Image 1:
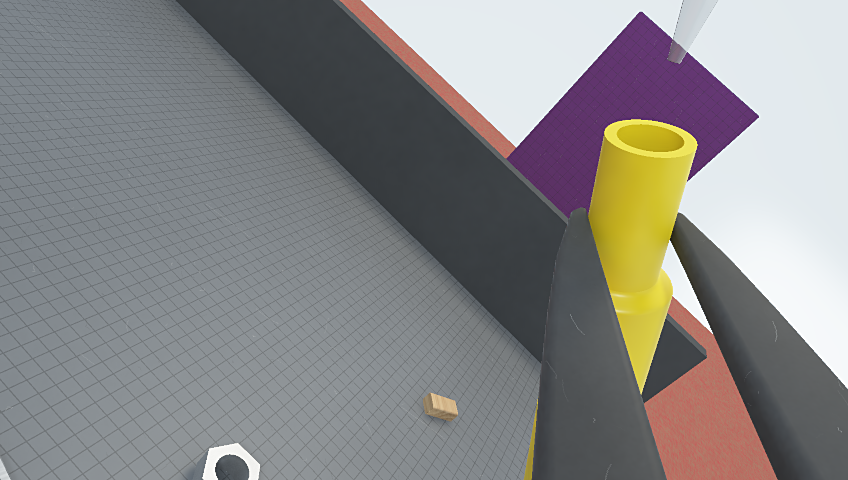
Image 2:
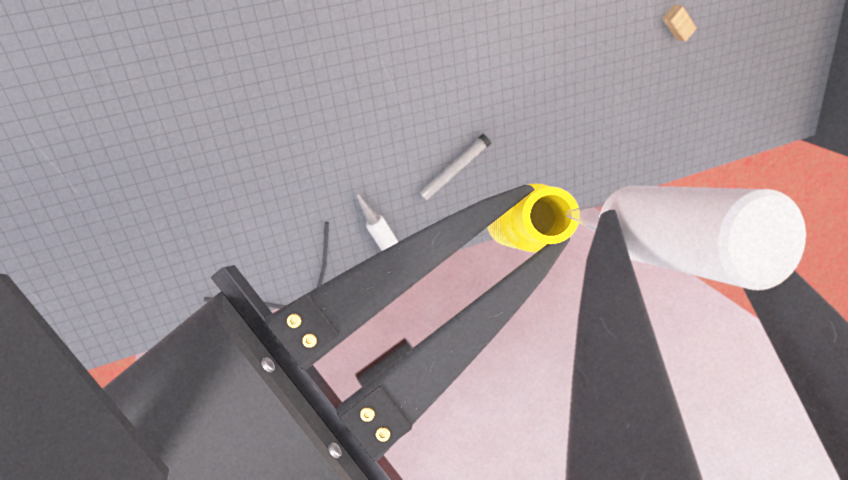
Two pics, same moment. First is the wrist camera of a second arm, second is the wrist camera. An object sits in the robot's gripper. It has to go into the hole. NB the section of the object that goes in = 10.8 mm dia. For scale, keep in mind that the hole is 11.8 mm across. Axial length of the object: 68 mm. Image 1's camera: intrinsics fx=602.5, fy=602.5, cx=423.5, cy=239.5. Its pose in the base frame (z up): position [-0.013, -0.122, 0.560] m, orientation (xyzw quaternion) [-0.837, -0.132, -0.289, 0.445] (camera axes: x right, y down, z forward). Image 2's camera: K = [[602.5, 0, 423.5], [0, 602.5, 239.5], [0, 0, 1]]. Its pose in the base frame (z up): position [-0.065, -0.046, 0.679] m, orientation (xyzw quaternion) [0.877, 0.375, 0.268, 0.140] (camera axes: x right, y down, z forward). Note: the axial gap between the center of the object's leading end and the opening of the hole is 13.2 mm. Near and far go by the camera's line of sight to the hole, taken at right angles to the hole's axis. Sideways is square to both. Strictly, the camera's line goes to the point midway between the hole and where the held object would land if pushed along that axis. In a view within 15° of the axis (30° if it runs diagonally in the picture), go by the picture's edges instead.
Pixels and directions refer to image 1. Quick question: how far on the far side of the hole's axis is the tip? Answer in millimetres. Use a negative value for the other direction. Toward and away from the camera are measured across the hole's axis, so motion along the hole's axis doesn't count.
2.8
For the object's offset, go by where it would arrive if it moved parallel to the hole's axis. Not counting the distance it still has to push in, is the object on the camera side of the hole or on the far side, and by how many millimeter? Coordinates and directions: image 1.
On the far side, 2.8 mm.
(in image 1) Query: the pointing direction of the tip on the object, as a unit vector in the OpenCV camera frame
[-0.25, 0.87, 0.43]
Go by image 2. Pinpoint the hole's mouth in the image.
(550, 215)
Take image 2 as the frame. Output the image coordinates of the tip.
(570, 213)
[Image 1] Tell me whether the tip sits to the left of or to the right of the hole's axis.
right
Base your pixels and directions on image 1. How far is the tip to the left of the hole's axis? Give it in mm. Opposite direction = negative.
-0.8
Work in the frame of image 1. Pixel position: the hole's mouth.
(650, 137)
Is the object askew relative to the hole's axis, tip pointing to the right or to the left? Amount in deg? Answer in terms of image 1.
9.5° left
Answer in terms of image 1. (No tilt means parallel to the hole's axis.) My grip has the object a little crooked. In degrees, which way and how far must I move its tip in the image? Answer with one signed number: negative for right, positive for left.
-9.5°
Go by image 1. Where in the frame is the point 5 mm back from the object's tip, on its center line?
(686, 32)
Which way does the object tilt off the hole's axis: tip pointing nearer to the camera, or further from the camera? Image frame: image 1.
nearer
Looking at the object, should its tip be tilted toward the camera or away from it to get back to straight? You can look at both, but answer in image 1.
away
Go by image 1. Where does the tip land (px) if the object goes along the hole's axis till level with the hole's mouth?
(656, 132)
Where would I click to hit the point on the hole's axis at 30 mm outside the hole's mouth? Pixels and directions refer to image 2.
(571, 212)
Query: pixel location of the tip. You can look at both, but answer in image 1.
(673, 61)
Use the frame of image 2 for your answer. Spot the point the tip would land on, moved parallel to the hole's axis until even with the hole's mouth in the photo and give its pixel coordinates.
(561, 215)
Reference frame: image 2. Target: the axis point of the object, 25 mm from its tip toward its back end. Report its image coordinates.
(620, 220)
